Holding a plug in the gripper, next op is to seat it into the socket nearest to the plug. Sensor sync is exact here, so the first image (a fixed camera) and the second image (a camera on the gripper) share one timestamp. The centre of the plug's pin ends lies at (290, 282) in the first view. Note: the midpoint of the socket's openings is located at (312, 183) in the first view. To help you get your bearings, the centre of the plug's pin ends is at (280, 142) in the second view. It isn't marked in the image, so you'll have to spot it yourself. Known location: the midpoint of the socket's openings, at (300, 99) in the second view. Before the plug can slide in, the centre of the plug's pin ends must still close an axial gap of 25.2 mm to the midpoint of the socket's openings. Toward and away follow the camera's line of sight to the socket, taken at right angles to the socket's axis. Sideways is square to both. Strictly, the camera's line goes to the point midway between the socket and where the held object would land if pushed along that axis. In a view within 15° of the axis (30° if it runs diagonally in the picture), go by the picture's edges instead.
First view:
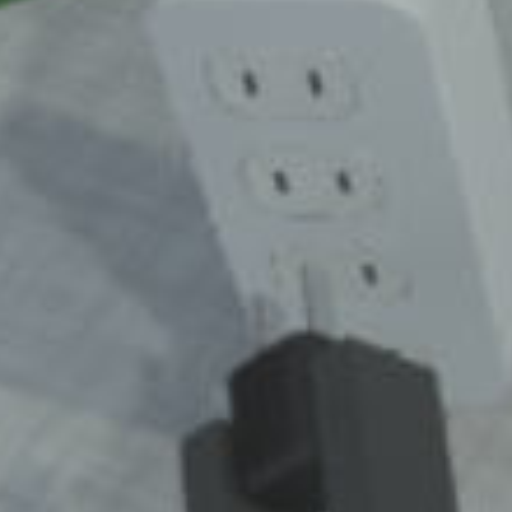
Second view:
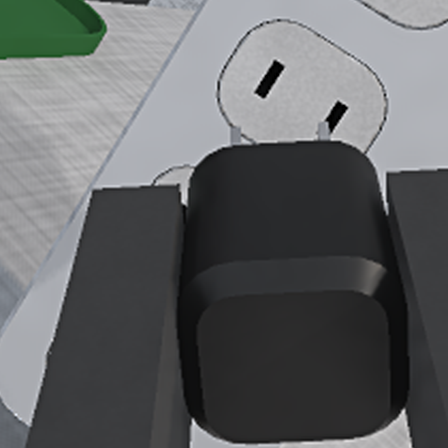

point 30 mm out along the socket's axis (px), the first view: (286, 302)
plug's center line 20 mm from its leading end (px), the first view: (301, 369)
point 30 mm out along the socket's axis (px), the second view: (275, 152)
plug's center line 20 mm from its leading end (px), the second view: (285, 220)
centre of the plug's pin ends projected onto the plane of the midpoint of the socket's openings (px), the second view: (300, 99)
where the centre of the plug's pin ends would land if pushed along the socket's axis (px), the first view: (312, 182)

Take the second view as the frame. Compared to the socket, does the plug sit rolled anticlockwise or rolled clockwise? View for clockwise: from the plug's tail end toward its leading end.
anticlockwise

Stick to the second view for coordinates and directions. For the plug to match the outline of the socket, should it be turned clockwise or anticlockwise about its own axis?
clockwise

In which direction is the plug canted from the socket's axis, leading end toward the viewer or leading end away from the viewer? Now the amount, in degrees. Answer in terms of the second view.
7 degrees toward

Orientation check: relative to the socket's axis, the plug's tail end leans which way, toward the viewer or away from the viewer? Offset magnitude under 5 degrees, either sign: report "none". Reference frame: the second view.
away

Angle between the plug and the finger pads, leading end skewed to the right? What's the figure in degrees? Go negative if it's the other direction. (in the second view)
0
